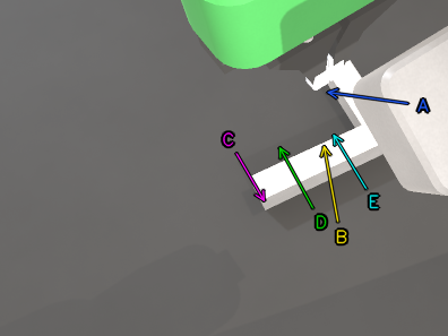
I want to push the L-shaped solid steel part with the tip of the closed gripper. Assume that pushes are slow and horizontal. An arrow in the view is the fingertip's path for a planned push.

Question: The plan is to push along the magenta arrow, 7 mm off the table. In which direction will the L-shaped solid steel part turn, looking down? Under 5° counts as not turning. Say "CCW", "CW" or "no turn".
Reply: CCW
